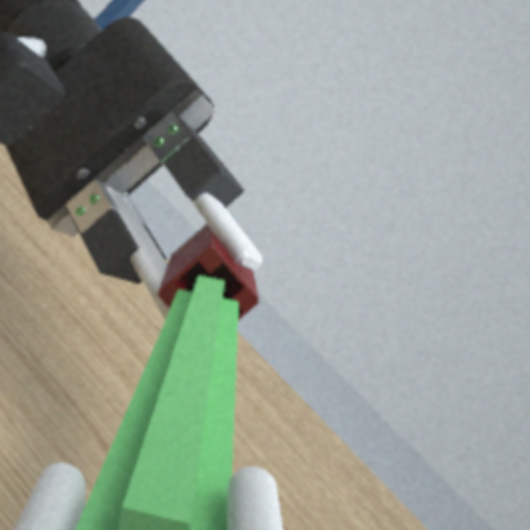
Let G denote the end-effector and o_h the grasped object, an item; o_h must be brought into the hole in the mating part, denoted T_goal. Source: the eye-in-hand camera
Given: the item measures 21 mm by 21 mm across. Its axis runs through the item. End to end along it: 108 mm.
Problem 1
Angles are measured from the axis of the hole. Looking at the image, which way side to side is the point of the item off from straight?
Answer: Right

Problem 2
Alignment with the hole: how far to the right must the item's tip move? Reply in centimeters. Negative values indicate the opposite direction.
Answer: 0.1

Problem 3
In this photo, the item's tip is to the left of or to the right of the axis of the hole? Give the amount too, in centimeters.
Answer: left, 0.1 cm

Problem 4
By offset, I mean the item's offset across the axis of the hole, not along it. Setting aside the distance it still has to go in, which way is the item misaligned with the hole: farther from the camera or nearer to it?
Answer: Farther

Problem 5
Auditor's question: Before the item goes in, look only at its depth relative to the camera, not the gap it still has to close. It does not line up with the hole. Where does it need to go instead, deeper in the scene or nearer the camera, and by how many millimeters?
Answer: Nearer the camera, 2 mm

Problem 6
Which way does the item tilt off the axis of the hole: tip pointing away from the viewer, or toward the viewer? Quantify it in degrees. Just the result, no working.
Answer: away, 2°

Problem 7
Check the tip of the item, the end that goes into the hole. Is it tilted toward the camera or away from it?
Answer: Away from it
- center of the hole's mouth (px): (208, 297)
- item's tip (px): (206, 308)
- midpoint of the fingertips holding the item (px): (157, 524)
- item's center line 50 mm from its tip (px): (190, 379)
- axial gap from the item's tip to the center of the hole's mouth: 0.5 cm
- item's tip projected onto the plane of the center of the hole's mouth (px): (206, 303)
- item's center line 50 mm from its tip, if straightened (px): (200, 388)
